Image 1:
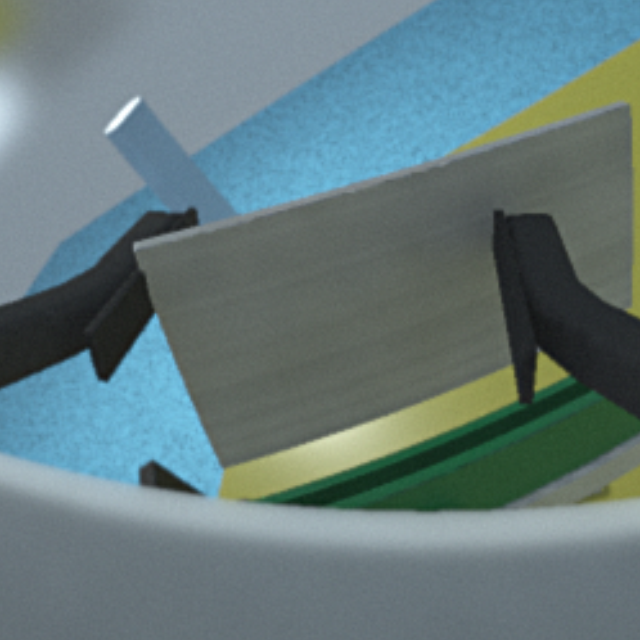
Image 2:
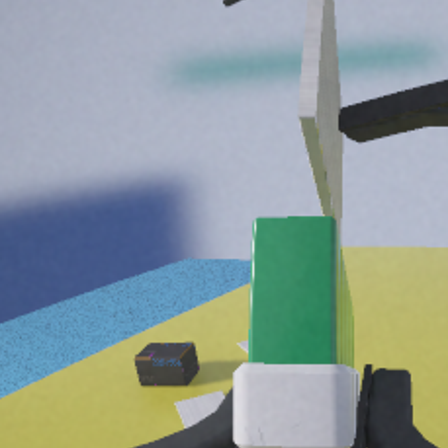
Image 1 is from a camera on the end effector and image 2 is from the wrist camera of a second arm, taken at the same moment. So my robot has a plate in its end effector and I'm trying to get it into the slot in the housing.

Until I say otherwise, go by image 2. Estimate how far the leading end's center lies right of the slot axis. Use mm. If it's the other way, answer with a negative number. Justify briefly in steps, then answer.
Leading end at (326, 208), slot at (323, 281)
Gap along the axis ≈ 13.7 mm
Pushed straight in, it lands at (326, 282)
Its miss has a component of 2.9 px right
Scale that way ≈ 5.69 px/mm
Offset = 2.9 / 5.69 = 0.5 mm
Final answer: 0.5
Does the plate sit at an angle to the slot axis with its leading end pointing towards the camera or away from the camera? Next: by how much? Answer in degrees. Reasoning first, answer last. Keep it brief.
Leading end at (326, 208)
30 mm back along its center line: (331, 73)
If it were straight, that would be at (330, 73)
The difference has a component of 0.0 px towards the camera
At about 2.71 px/mm, that's 0.0 / 2.71 = 0.0 mm
Its rear end leans asin(0.0 / 30) = 0° that way
Final answer: 0°
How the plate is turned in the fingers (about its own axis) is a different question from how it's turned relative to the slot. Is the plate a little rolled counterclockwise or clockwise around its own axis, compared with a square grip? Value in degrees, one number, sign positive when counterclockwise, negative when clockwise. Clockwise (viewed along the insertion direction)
25
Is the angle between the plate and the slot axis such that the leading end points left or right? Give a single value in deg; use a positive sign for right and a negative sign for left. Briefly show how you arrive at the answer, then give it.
Leading end at (326, 208)
30 mm back along its center line: (331, 73)
If it were straight, that would be at (330, 73)
The difference has a component of 0.7 px right
At about 4.84 px/mm, that's 0.7 / 4.84 = 0.1 mm
Its rear end leans asin(0.1 / 30) = 0° that way
Final answer: 0
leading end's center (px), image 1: (444, 388)
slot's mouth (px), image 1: (450, 448)
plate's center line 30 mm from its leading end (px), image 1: (417, 209)
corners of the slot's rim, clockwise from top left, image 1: (239, 514), (618, 359), (631, 369), (244, 531)
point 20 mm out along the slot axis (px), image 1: (435, 355)
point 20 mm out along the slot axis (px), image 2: (324, 176)
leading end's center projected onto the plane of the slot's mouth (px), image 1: (454, 449)
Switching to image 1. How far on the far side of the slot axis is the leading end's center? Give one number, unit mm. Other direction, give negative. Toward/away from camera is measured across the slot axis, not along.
-0.3
